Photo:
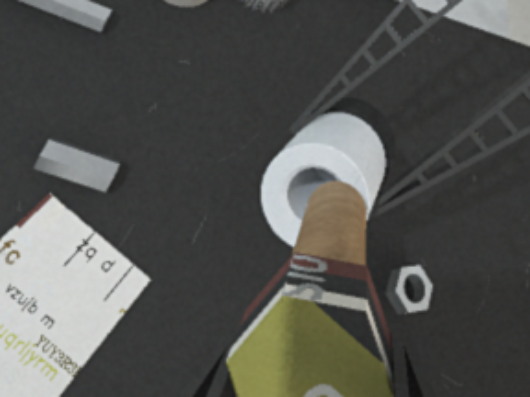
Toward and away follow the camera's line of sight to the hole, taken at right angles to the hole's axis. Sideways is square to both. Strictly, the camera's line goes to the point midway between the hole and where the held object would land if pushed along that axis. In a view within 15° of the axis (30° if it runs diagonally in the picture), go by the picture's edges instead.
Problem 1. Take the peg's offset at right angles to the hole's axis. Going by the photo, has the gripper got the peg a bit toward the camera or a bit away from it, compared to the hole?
A bit toward the camera, 4.6 mm.
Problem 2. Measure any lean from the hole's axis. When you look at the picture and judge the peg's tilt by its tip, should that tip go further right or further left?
The tip should go further right.
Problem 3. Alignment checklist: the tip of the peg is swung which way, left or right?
left
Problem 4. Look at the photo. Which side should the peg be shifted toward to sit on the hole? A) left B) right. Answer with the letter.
A
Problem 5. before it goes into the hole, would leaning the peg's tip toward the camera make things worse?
no
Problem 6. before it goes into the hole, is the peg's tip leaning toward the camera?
no
